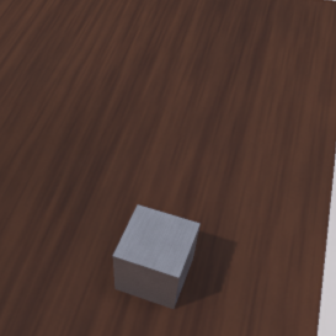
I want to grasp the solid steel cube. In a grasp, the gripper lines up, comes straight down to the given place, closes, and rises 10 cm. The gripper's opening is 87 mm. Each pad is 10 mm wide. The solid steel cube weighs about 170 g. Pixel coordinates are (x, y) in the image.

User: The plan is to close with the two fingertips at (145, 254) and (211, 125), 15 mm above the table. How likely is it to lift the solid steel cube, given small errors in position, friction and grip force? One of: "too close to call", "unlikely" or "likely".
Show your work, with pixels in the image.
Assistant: Way in: a finger hits the solid steel cube at (159, 243).
Answer: unlikely
